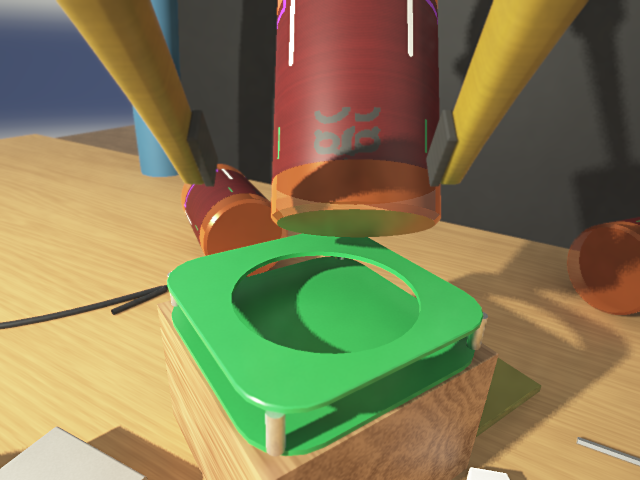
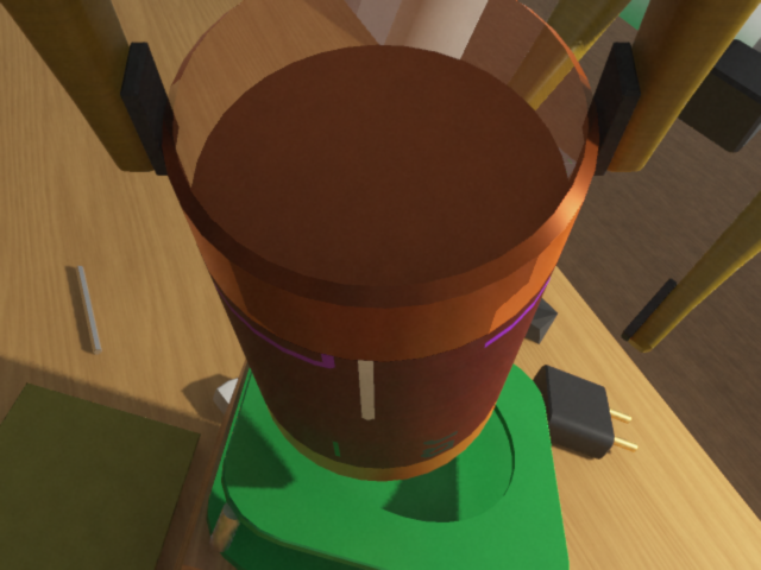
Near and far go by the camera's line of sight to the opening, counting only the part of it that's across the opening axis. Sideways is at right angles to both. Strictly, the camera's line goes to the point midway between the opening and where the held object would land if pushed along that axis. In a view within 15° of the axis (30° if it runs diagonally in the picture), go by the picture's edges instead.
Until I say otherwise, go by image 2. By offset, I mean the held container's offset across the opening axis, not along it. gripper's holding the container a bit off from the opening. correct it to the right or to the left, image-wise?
to the right
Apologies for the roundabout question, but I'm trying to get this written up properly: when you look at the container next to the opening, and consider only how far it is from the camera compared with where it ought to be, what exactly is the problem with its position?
It's too close to the camera
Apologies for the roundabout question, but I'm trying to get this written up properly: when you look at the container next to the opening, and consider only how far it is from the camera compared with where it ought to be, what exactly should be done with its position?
Move it farther from the camera
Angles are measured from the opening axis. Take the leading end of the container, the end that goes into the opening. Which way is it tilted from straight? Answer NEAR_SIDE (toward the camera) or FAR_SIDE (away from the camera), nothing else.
FAR_SIDE
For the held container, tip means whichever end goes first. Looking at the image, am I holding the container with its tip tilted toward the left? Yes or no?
No
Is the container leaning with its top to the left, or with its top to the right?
Top to the left
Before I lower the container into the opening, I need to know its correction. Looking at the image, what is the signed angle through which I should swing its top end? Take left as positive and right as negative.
-8.3°
